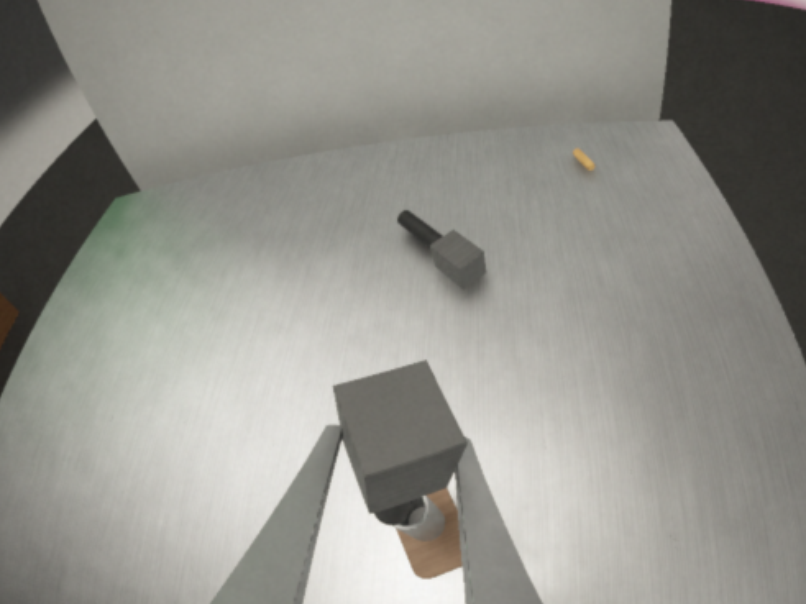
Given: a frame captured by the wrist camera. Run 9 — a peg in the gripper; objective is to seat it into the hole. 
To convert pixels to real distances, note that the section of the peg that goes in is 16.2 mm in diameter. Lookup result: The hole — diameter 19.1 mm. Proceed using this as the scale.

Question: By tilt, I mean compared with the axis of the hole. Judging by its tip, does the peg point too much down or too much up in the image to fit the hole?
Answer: down
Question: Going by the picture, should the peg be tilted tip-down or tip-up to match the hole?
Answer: tip-up
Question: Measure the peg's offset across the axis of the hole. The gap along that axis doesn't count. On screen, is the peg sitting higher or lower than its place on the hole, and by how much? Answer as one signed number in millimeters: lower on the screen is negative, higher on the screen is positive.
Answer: -5.6 mm
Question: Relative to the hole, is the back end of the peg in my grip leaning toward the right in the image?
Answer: Yes
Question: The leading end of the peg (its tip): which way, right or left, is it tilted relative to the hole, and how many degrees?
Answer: Left, 16°
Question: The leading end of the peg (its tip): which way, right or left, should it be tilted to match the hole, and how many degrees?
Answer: Right, 16°
